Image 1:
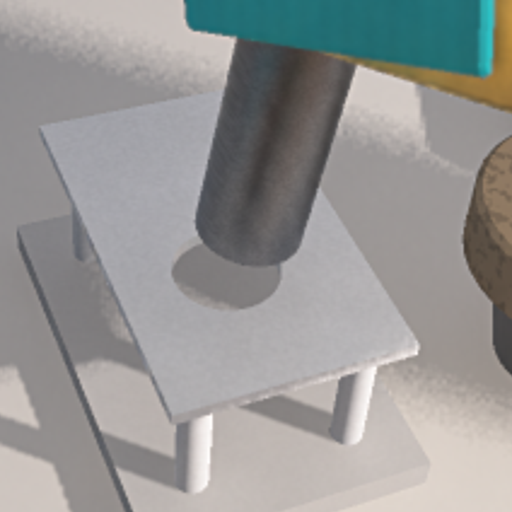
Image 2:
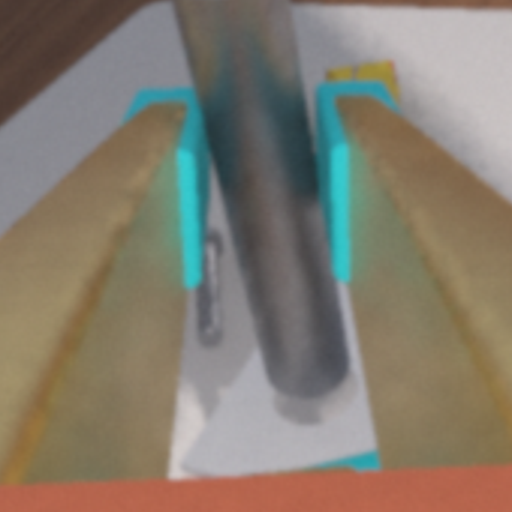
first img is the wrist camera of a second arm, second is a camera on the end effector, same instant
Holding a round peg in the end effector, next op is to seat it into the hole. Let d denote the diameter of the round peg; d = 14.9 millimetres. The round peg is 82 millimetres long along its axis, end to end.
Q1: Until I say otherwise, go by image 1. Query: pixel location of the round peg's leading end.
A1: (246, 234)
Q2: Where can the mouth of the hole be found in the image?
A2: (226, 269)
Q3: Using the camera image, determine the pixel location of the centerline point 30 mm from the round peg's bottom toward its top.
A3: (294, 60)
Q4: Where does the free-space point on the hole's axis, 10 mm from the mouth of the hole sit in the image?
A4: (230, 218)
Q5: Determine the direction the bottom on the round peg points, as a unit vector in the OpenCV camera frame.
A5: [-0.22, 0.68, 0.69]
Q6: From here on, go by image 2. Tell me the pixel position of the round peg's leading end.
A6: (308, 369)
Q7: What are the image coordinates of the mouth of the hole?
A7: (315, 391)
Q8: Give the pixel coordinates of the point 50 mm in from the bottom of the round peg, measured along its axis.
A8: (262, 149)
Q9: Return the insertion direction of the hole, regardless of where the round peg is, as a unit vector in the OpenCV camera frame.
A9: [0.25, 0.81, 0.54]
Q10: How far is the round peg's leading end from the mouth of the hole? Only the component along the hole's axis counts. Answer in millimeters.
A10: 8 mm
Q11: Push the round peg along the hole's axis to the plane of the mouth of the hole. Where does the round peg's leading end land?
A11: (319, 400)
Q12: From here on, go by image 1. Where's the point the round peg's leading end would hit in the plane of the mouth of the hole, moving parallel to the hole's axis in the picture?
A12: (243, 275)
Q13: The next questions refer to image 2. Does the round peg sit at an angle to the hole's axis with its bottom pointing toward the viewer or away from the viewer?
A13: away
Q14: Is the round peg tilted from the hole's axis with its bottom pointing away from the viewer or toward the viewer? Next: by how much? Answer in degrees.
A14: away, 6°
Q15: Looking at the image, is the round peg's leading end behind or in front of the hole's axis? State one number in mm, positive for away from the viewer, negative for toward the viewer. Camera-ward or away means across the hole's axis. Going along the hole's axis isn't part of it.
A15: -3
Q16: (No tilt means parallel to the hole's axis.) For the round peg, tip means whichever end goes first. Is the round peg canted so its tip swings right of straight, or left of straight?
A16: Left
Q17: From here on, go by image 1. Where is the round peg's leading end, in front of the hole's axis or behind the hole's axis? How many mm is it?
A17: in front, 1 mm
